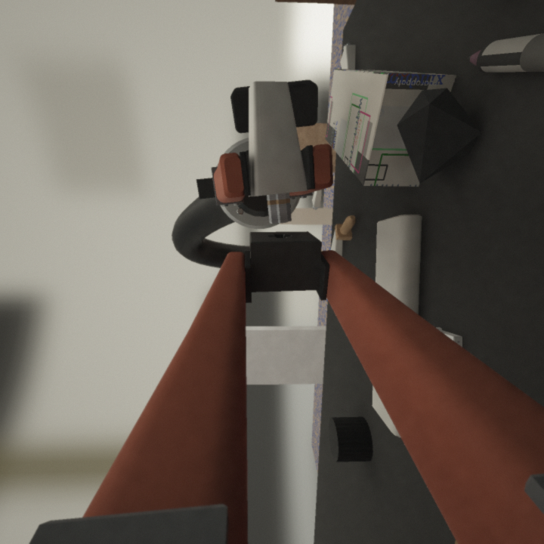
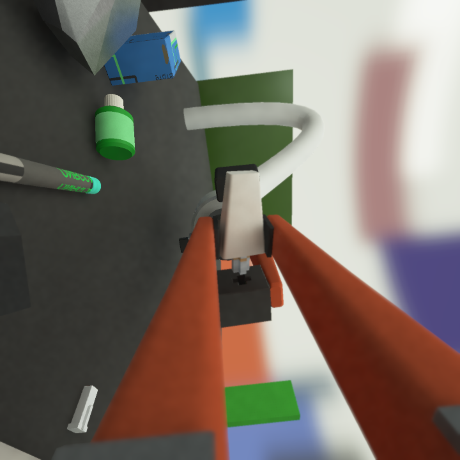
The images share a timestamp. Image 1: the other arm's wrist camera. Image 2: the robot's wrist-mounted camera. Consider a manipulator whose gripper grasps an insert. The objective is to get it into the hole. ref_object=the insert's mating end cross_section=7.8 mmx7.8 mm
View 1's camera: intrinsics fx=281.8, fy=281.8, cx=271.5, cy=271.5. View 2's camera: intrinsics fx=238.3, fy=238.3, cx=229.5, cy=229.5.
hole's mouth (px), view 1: [280, 235]
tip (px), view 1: [280, 222]
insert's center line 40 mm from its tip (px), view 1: [269, 102]
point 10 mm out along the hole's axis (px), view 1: [280, 208]
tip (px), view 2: [240, 269]
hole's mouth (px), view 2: [241, 279]
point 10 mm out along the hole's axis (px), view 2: [239, 260]
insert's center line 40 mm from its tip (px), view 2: [242, 185]
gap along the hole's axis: 5.1 mm
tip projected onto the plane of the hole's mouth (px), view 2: [241, 279]
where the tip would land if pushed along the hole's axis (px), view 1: [280, 235]

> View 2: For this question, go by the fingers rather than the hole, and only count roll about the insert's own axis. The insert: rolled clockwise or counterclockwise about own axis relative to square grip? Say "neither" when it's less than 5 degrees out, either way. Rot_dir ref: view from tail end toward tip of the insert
counterclockwise

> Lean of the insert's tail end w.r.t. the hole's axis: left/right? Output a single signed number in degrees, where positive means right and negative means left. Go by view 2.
5.8

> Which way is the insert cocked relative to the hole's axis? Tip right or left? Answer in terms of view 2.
left

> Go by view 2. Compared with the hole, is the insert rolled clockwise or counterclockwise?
counterclockwise
